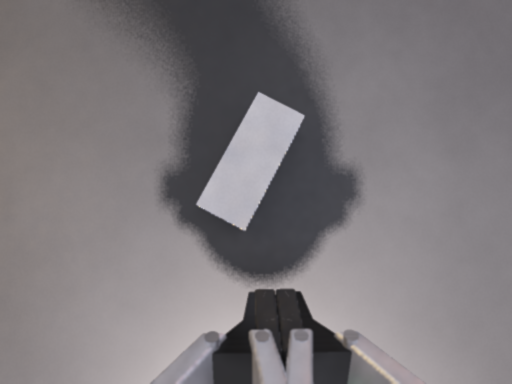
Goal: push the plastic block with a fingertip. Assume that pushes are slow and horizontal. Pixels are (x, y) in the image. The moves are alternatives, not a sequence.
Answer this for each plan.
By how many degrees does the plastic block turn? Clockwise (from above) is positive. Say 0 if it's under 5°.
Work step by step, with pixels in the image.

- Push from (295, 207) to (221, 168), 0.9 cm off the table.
Center of mass: (251, 164)
Looking along the push, its line passes 0.8 cm left of the center of mass.
Pushing on the left turns it clockwise.
Answer: 59

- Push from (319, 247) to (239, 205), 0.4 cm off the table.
Center of mass: (251, 164)
Looking along the push, its line passes 1.9 cm left of the center of mass.
Pushing on the left turns it clockwise.
Answer: 33
